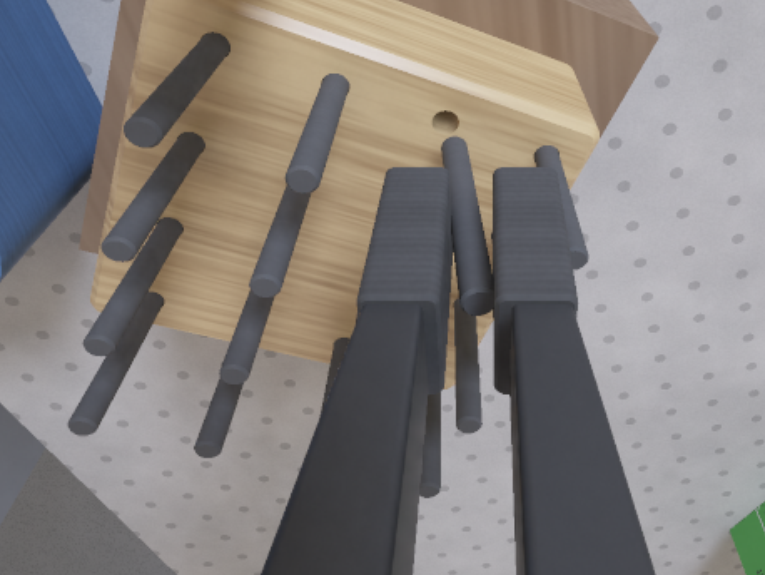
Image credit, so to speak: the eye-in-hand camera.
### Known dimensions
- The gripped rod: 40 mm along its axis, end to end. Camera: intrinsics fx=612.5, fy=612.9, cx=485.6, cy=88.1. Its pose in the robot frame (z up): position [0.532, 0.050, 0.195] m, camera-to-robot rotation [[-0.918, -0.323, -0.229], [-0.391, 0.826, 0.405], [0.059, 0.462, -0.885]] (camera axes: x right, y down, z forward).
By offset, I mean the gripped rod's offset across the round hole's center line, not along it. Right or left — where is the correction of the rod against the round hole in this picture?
Left

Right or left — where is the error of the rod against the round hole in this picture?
Right

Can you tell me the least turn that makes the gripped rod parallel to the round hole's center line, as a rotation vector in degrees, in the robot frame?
[-4, 2, 0]

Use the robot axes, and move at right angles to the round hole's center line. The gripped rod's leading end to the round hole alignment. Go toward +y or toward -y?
-y

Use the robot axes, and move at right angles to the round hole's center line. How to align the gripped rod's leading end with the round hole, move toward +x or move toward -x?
+x

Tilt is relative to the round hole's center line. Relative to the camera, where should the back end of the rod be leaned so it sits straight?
Away from the camera

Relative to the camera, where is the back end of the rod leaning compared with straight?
Toward the camera

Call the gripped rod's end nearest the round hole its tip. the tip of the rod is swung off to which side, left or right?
left

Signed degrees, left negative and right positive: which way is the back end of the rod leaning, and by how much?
+3.9°

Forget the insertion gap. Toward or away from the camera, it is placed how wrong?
Too far away from the camera

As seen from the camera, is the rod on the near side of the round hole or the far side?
far
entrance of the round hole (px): (445, 122)
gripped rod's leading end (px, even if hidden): (454, 146)
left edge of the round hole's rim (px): (431, 122)
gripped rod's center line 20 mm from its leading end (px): (464, 209)
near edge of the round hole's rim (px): (445, 110)
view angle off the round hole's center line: 30.7°
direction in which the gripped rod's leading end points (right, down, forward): [-0.13, -0.41, 0.90]
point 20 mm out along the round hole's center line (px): (445, 186)

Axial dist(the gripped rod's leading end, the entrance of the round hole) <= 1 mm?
no
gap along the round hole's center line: 3.5 mm
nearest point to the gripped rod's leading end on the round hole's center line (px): (445, 132)
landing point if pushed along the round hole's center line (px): (453, 136)
